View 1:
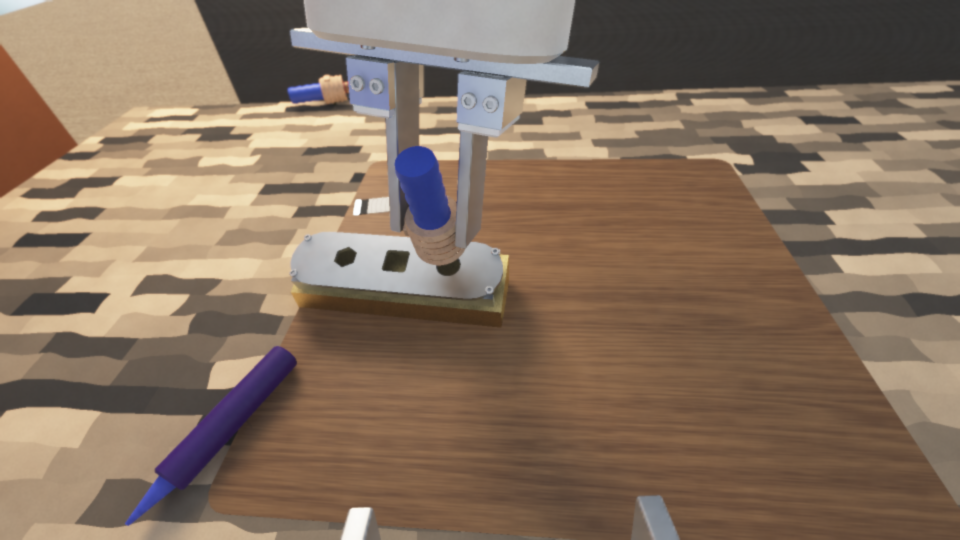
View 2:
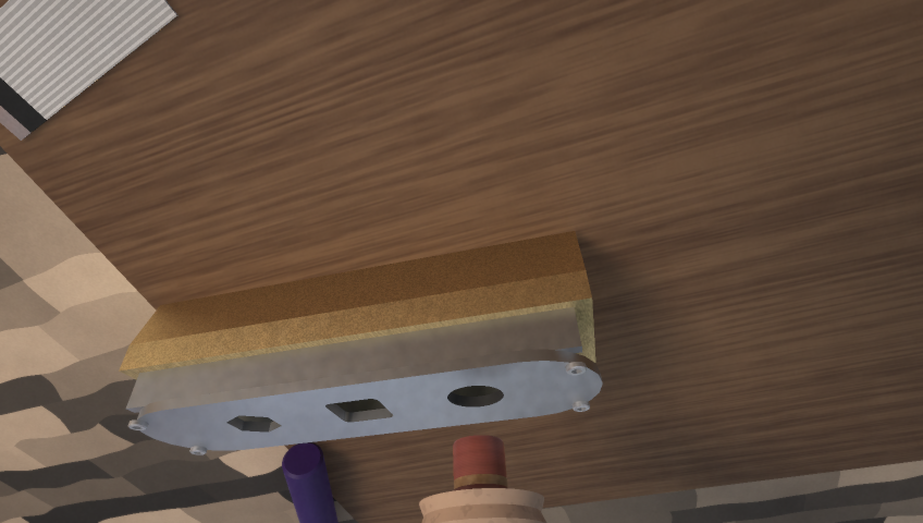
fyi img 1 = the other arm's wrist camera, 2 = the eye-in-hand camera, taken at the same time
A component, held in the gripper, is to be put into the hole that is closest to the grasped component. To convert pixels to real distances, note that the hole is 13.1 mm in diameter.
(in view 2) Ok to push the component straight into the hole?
Yes. It's lined up and straight, so push it straight in.
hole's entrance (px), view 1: [448, 265]
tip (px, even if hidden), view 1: [445, 254]
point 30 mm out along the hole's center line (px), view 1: [438, 233]
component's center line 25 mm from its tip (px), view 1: [436, 227]
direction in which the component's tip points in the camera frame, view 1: [0.09, 0.49, 0.86]
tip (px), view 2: [478, 442]
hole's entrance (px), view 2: [475, 396]
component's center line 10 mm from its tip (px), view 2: [480, 490]
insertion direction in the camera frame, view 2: [-0.03, -0.80, 0.60]
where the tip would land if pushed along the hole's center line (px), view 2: [475, 396]
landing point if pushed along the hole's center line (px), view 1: [448, 265]
